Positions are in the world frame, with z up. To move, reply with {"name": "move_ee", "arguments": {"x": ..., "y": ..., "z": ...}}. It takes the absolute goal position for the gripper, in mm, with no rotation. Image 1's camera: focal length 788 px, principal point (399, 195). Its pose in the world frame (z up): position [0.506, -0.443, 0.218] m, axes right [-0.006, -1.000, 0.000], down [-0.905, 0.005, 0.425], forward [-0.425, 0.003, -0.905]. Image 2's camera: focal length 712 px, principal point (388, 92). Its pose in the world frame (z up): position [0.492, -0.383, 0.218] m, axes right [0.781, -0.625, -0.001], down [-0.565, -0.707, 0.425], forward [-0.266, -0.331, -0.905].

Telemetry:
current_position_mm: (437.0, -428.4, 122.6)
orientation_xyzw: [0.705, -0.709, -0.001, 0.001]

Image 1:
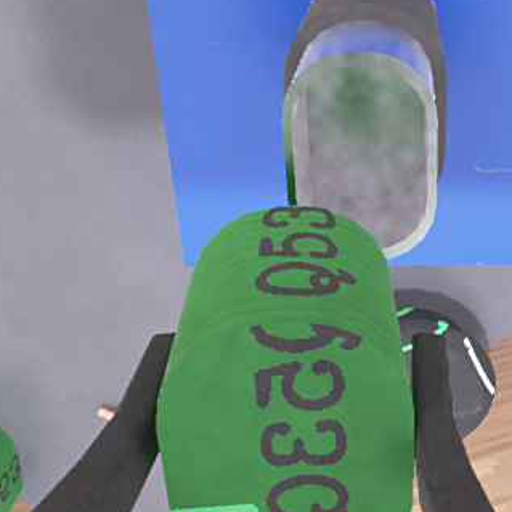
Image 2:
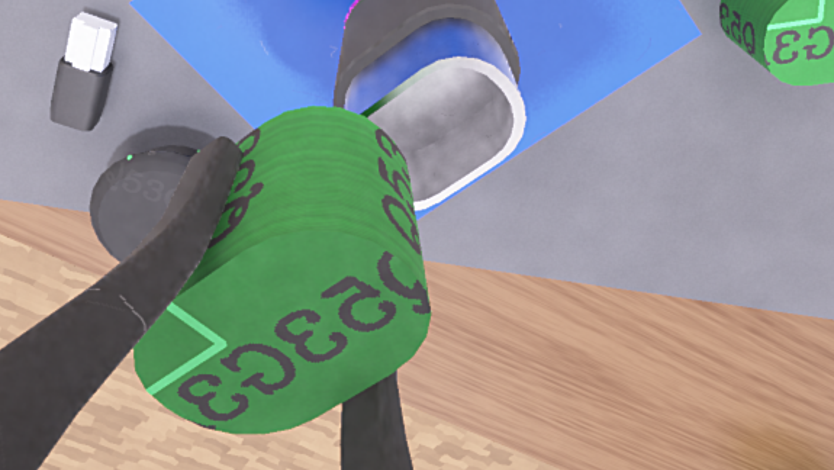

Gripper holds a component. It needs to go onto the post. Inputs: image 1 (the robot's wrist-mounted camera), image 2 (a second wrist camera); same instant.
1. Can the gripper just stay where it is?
{"name": "move_ee", "arguments": {"x": 437.0, "y": -428.4, "z": 122.6}}
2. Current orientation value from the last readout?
[0.705, -0.709, -0.001, 0.001]
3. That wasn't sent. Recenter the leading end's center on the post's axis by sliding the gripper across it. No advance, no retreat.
{"name": "move_ee", "arguments": {"x": 459.6, "y": -438.7, "z": 122.6}}
